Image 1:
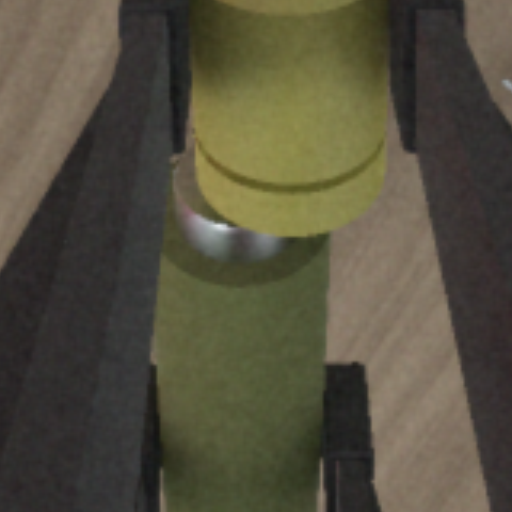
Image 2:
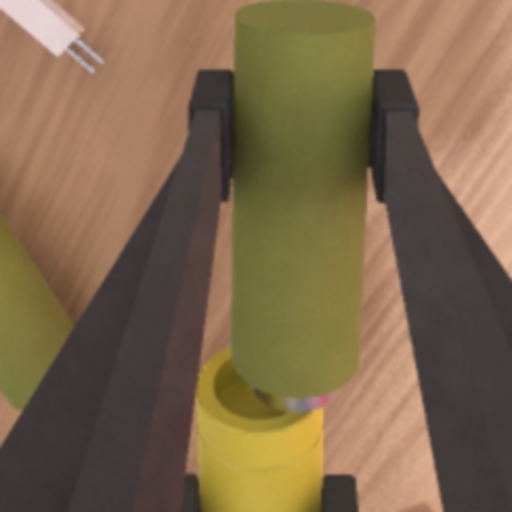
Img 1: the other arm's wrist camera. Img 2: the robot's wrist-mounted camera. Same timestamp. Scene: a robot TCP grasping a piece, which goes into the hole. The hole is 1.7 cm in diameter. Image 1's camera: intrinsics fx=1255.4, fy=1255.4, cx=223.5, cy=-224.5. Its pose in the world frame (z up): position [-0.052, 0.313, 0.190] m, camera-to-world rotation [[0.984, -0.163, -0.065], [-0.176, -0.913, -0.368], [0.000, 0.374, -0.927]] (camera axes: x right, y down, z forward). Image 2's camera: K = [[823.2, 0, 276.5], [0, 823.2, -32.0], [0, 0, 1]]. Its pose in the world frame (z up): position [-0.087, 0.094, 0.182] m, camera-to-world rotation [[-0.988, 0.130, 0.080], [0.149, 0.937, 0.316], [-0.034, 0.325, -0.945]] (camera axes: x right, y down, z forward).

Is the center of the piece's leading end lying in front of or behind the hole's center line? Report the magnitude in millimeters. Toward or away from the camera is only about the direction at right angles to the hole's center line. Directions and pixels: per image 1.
0.5 mm in front
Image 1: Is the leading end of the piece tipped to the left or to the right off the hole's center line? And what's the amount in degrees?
1° right
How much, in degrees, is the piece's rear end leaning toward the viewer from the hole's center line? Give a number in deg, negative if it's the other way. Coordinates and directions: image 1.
-4
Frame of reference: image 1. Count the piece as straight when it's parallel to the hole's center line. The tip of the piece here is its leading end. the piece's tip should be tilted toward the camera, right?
no
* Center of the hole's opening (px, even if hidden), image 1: [290, 167]
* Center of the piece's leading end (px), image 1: [239, 175]
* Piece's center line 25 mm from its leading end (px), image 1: [240, 309]
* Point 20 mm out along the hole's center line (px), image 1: [291, 286]
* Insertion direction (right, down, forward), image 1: [-0.03, -0.90, -0.43]
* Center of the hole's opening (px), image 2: [260, 382]
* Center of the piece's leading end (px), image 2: [294, 381]
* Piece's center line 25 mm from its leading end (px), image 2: [298, 254]
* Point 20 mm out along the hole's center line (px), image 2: [259, 287]
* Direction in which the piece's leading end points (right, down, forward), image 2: [-0.02, 0.98, 0.19]
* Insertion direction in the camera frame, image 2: [0.00, 0.96, 0.26]
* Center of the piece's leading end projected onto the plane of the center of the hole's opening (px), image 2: [294, 385]
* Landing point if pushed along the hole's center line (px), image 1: [239, 171]
